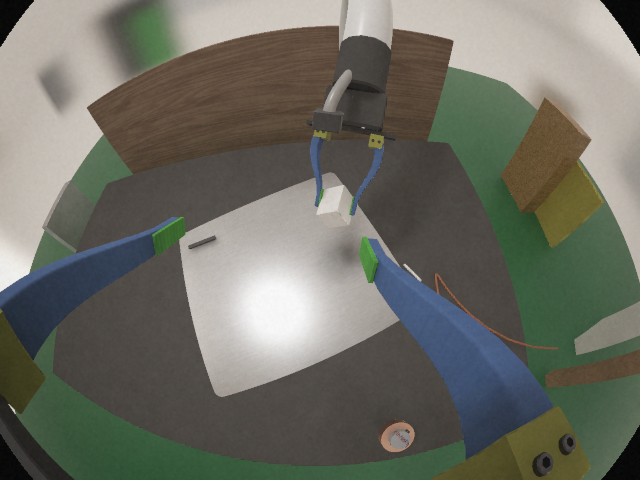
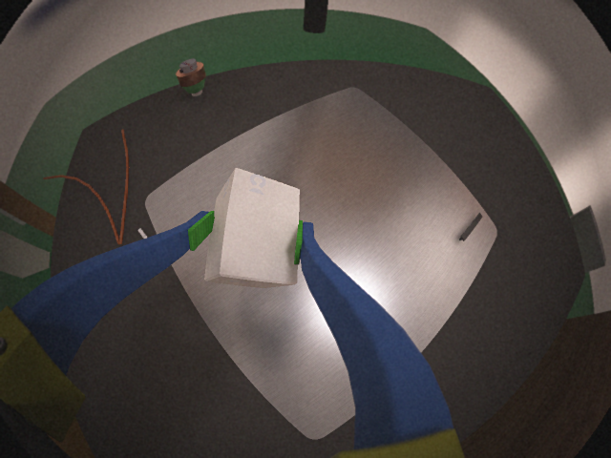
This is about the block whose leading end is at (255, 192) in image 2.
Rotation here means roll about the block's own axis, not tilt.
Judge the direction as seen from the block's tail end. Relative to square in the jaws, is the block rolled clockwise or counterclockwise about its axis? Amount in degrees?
31° clockwise
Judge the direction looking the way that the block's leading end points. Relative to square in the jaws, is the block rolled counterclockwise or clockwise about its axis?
Clockwise
